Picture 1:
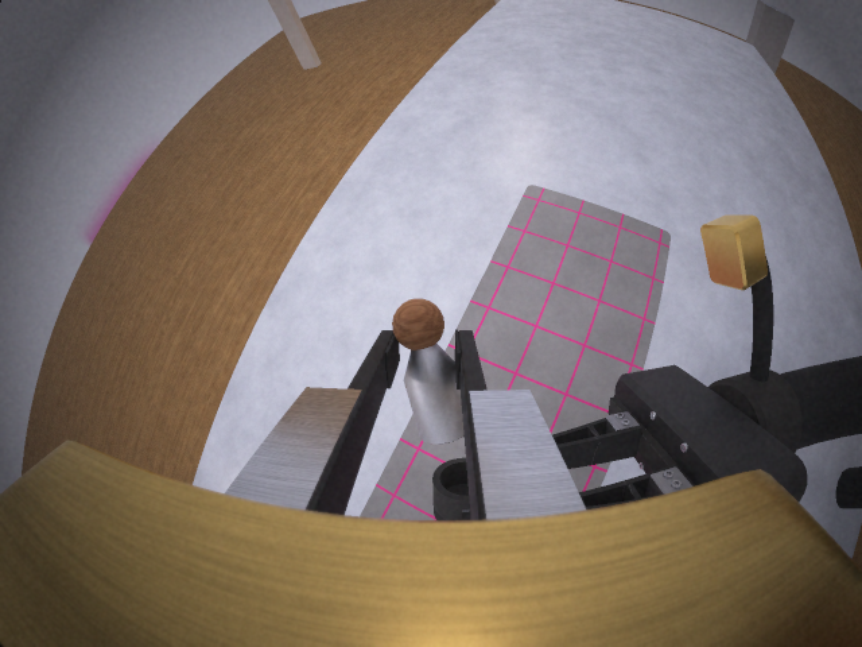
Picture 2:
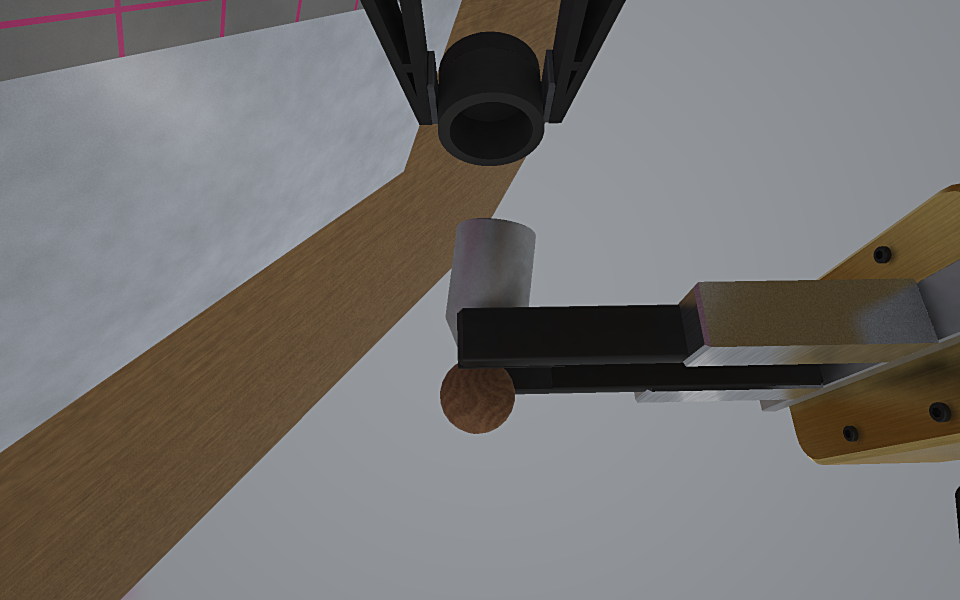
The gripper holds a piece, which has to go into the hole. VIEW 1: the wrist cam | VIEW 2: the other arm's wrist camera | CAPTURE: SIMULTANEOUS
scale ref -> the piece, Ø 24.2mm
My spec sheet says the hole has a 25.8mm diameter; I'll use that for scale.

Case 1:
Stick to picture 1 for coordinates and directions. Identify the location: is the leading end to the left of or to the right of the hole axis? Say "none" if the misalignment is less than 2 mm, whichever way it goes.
left

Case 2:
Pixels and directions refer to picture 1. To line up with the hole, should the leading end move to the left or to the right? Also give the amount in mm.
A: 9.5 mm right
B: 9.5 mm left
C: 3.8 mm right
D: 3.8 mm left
A

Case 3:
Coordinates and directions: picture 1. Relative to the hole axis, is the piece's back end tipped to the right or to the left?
left

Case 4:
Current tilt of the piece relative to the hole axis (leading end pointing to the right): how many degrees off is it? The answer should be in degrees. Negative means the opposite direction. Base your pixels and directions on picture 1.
14

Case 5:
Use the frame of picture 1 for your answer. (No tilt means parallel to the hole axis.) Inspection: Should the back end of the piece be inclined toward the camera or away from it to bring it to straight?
The back end should be inclined 7° toward the camera.

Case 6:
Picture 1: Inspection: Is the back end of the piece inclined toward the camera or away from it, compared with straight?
The back end is inclined 7° away from the camera.

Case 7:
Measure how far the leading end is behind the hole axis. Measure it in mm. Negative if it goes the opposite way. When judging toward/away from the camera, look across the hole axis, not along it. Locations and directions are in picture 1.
-1.4

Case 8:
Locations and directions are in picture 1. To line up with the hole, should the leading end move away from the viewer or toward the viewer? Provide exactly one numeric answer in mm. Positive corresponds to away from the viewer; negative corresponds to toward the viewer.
1.4
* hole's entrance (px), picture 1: [466, 477]
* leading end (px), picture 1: [446, 431]
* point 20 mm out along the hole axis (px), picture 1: [467, 446]
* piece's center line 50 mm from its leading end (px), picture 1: [418, 323]
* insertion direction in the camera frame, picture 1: [0.00, 0.96, 0.27]
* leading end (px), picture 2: [496, 230]
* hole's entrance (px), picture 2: [491, 132]
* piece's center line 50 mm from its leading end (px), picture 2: [477, 396]
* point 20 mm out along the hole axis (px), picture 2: [493, 186]
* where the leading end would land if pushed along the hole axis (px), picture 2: [493, 152]
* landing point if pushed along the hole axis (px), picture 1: [446, 479]
